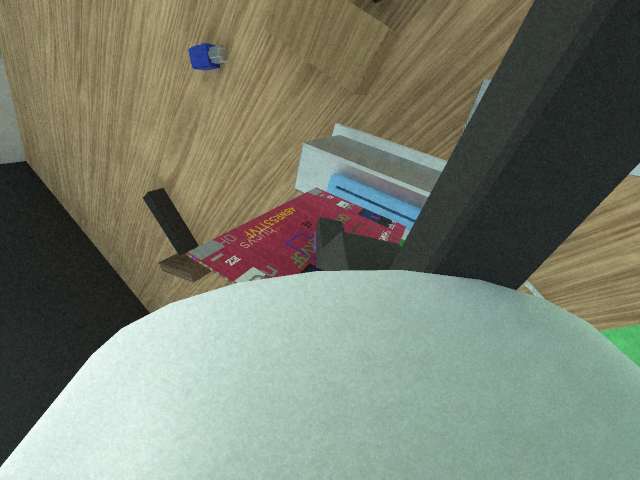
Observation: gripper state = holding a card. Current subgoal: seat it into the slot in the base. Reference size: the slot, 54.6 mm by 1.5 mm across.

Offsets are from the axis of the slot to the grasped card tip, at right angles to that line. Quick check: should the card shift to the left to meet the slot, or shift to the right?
It should shift to the right.
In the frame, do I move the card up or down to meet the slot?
down
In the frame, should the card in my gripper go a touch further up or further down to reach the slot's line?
down
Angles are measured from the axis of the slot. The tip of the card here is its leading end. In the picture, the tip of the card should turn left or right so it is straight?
right
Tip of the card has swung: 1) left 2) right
1
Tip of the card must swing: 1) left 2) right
2
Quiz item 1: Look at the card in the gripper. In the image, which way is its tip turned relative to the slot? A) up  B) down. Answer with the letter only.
B
